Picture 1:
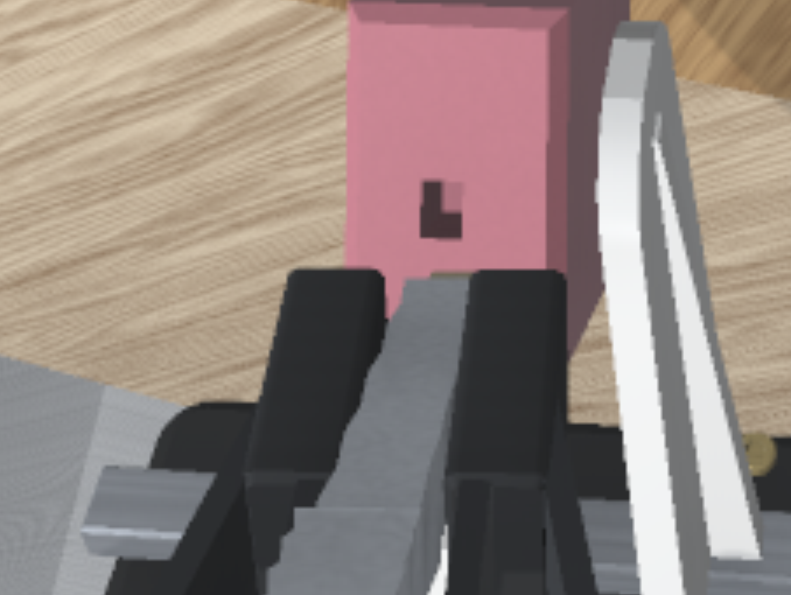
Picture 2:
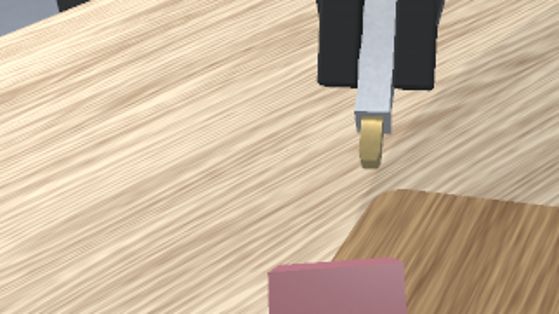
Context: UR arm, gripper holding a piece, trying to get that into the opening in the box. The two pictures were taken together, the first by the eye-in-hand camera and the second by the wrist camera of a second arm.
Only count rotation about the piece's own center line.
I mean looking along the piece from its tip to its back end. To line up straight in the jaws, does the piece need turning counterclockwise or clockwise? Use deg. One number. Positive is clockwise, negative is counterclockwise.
0.0

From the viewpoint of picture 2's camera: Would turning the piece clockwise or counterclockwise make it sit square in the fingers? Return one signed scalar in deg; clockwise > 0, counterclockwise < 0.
0.0
